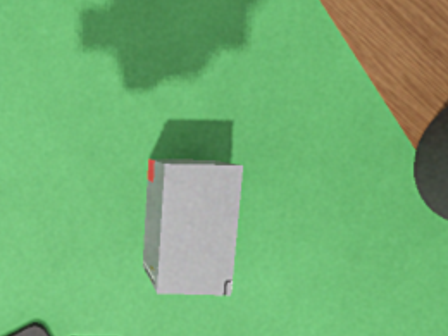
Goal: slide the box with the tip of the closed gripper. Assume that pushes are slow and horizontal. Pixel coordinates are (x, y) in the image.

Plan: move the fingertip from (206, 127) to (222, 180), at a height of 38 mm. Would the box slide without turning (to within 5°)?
No
